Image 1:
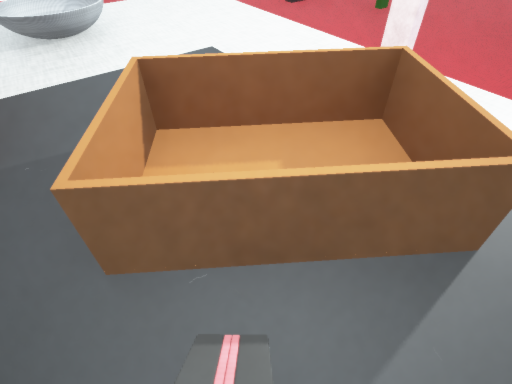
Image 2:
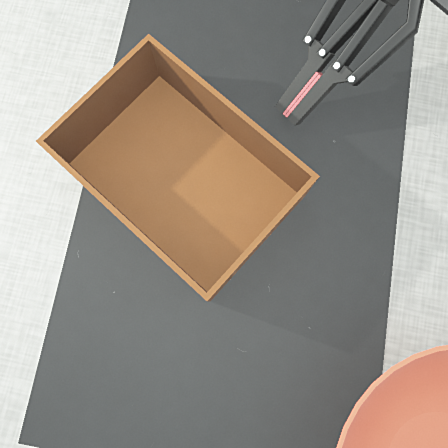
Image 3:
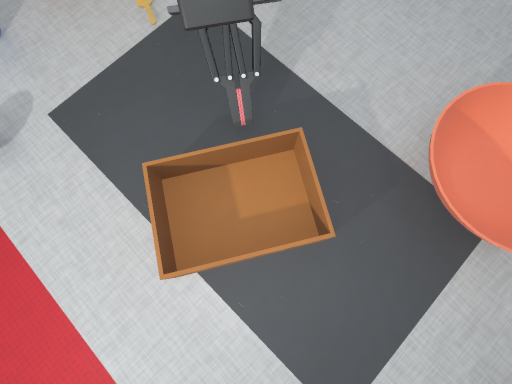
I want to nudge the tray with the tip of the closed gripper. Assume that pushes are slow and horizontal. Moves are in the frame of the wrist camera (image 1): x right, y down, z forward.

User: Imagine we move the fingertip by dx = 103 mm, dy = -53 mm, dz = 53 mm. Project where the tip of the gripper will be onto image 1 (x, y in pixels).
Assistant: [443, 193]

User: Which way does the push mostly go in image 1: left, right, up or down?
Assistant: right

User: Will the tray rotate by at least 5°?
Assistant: Yes.
